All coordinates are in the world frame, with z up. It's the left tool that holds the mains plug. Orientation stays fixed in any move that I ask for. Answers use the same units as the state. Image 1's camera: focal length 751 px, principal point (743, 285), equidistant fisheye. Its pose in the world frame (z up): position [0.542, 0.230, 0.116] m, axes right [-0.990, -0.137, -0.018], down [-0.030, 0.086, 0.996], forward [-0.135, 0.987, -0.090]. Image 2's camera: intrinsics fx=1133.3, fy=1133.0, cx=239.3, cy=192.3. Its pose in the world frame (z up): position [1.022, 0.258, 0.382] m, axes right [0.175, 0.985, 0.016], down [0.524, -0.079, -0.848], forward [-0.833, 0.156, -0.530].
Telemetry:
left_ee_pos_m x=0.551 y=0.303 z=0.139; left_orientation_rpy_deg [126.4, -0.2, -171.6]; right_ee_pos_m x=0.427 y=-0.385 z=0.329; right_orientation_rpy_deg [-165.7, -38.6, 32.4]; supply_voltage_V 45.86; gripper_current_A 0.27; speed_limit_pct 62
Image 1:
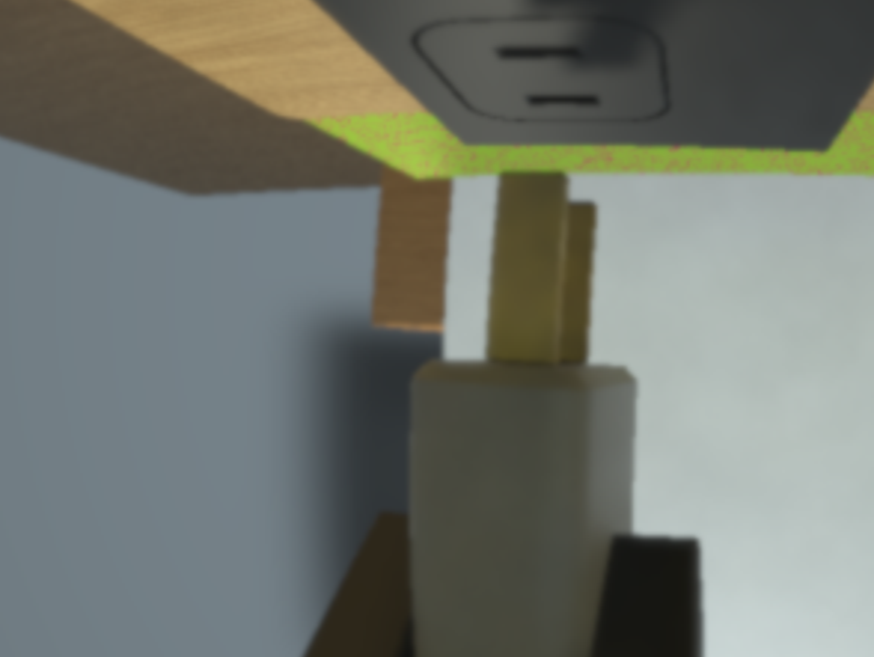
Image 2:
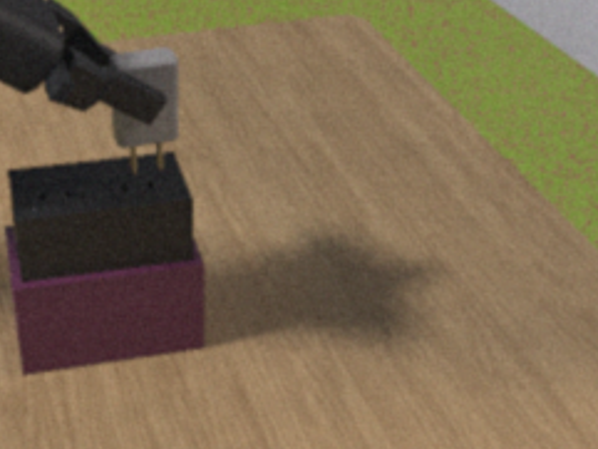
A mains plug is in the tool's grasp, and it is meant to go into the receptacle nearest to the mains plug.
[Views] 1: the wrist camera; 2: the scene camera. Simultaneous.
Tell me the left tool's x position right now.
0.551
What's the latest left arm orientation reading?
[126.4, -0.2, -171.6]
